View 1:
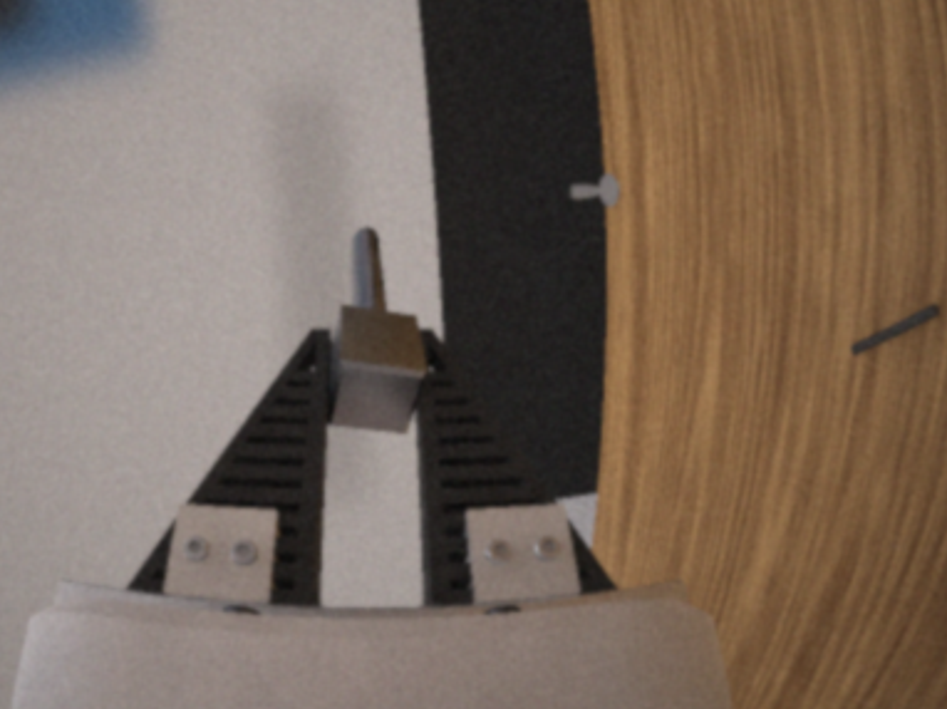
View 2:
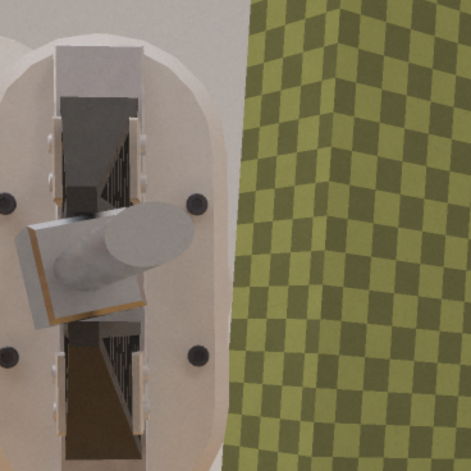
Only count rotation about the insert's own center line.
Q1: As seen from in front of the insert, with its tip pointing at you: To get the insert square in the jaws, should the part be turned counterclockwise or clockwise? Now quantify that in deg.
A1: Clockwise, 12°
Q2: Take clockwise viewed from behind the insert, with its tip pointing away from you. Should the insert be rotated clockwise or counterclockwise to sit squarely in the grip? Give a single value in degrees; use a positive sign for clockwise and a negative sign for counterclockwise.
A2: -12
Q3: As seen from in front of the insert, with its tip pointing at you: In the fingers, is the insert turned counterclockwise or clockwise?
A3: Counterclockwise
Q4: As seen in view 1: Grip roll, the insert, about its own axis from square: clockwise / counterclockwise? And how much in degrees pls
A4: Clockwise, 12°
